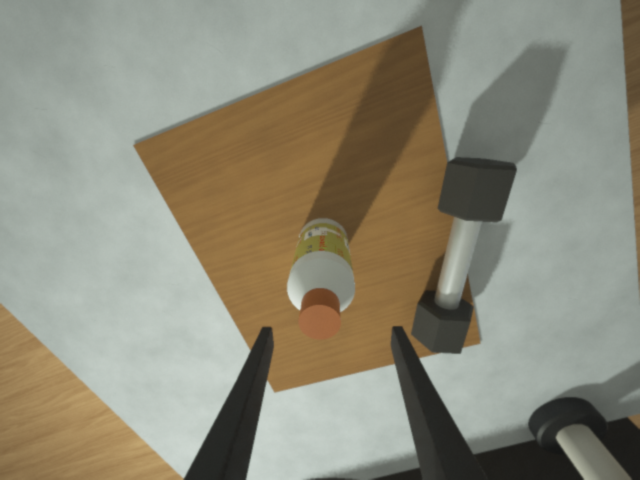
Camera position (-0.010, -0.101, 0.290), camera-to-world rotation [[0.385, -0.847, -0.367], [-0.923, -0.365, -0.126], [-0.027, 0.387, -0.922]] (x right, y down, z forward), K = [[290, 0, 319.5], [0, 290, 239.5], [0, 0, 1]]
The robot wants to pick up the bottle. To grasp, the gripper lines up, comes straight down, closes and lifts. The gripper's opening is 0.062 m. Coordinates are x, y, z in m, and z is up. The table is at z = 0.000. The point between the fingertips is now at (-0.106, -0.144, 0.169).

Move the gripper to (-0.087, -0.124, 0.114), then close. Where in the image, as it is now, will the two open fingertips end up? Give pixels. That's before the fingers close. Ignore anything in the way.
(268, 249) and (361, 247)

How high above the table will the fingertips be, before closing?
0.114 m

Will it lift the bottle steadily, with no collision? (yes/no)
no
